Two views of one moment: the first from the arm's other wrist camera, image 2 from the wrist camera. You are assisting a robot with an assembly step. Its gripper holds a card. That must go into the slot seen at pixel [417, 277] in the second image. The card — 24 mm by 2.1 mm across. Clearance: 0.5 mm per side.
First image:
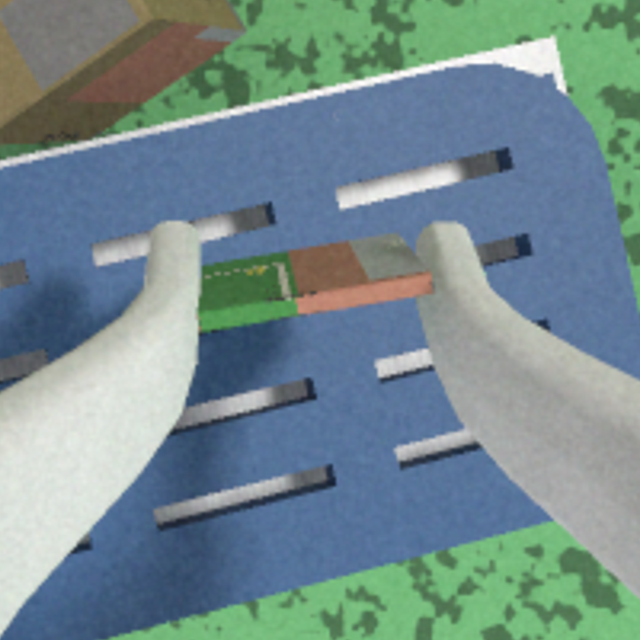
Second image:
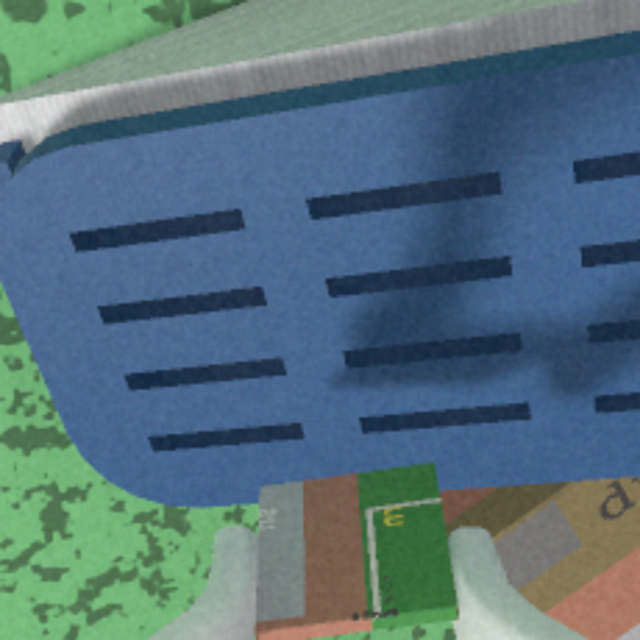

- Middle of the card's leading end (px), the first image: (300, 256)
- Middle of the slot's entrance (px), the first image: (225, 410)
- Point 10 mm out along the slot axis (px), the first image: (236, 417)
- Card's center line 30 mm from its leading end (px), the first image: (314, 299)
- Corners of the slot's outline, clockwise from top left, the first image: (132, 421), (311, 376), (317, 399), (137, 444)
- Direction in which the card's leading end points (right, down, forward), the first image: [0.03, -0.17, 0.99]
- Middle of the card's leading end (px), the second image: (347, 480)
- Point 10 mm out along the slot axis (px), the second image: (410, 320)
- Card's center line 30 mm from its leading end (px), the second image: (355, 616)
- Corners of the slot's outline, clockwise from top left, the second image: (325, 278), (510, 255), (512, 276), (329, 297)
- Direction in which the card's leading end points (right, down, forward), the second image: [0.03, -0.60, 0.80]
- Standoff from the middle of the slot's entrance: 19 mm
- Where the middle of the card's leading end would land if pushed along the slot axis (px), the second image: (363, 393)
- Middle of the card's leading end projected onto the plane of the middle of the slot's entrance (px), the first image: (272, 259)
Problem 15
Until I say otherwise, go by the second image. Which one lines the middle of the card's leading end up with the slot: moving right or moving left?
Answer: Right
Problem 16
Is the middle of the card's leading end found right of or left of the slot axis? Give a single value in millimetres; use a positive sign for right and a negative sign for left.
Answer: -5
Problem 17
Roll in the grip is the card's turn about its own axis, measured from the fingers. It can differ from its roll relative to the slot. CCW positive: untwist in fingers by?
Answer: -9.9°
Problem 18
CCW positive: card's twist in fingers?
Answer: +9.9°
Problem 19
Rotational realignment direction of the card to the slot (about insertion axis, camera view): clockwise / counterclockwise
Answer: counterclockwise
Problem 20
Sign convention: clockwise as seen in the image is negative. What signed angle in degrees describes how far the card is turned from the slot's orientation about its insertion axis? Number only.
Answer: -2.9
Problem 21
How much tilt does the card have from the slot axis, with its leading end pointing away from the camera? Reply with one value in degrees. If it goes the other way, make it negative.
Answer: 10.1
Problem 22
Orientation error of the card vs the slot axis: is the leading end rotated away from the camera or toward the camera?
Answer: Away
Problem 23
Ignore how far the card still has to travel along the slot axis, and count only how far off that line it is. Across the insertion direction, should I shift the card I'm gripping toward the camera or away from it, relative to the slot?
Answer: I should shift it toward the camera.
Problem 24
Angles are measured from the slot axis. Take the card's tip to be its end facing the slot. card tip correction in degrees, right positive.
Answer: 7.8
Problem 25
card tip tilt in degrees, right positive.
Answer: -7.8
